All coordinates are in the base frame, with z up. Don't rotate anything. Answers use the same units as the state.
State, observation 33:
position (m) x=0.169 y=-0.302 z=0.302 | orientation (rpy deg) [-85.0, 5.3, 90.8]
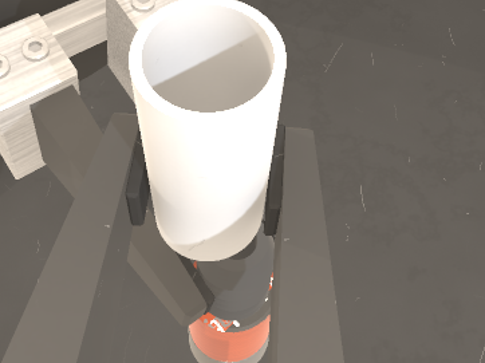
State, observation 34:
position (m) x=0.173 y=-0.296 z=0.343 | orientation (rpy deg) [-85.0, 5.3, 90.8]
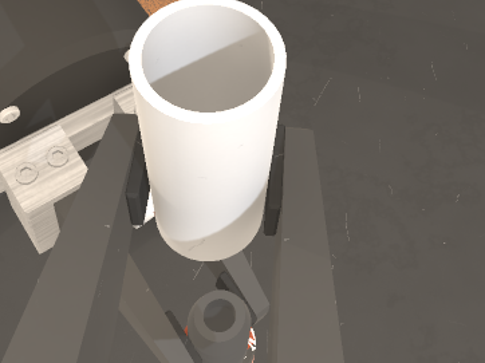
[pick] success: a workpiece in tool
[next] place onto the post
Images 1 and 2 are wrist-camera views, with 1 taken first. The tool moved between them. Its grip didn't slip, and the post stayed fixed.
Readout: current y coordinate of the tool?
-0.296 m
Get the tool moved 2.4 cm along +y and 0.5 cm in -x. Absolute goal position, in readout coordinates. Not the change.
x=0.168 y=-0.272 z=0.343
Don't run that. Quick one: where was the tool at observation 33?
x=0.169 y=-0.302 z=0.302
